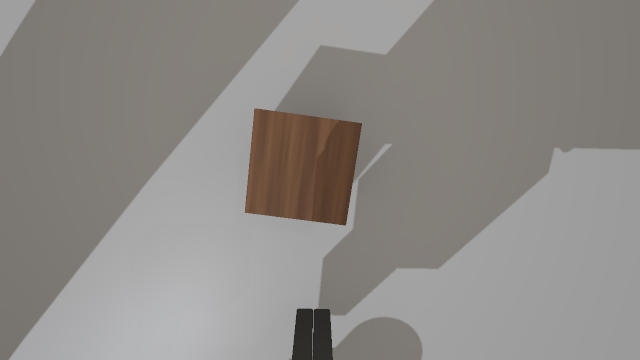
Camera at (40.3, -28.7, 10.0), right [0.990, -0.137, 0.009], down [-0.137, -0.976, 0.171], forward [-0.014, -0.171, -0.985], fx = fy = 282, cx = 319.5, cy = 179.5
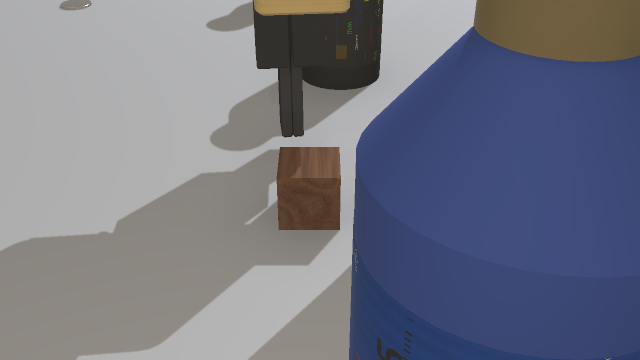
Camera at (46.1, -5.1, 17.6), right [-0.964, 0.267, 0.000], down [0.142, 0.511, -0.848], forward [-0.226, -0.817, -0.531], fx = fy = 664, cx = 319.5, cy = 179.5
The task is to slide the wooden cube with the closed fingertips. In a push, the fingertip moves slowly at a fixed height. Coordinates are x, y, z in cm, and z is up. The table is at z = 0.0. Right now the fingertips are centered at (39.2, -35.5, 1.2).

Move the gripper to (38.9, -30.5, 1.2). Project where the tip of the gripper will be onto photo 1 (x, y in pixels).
(281, 194)

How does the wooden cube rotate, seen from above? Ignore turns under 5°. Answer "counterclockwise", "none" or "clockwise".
clockwise
